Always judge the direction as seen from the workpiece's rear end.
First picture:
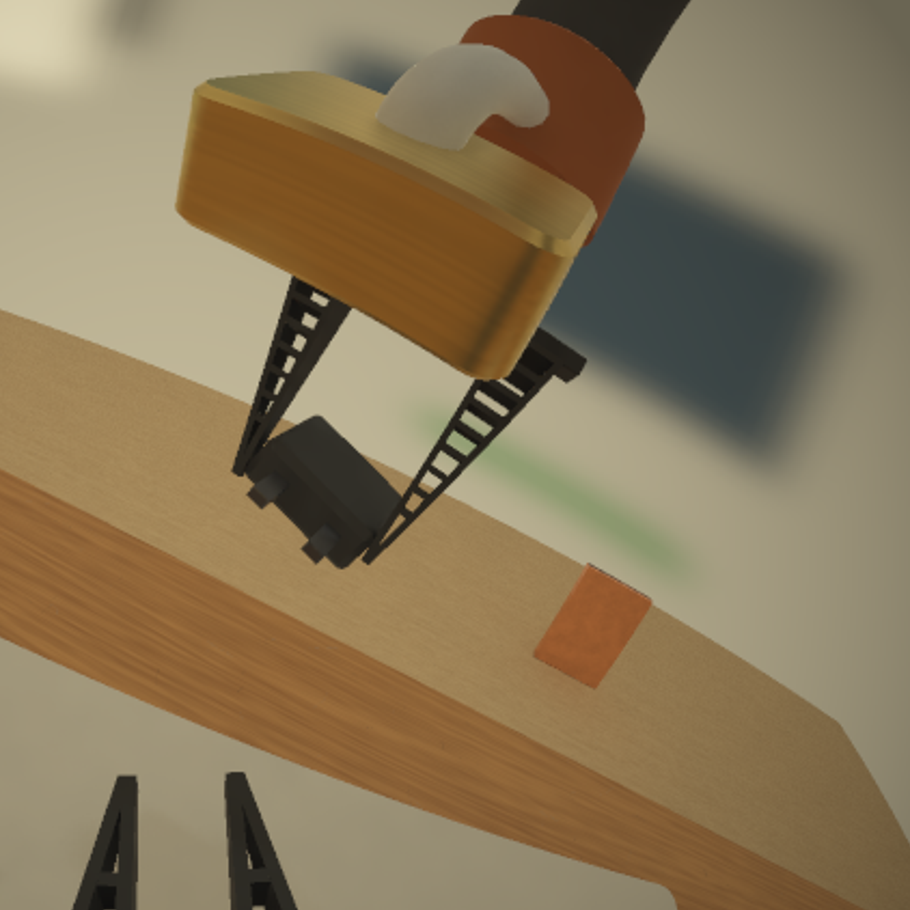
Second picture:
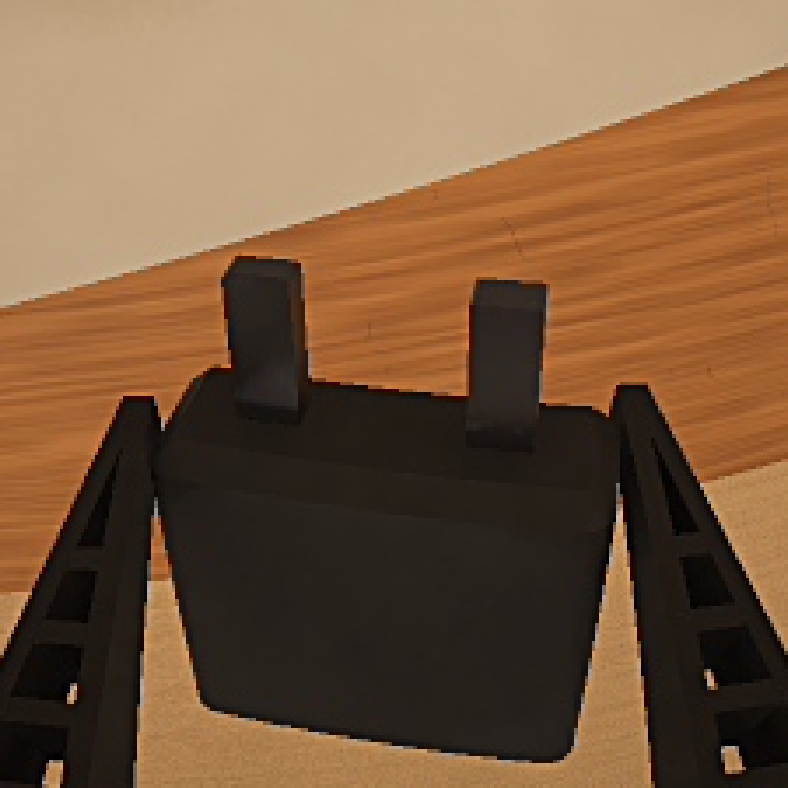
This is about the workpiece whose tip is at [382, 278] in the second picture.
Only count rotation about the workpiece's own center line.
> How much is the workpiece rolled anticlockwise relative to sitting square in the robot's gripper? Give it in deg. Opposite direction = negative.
13
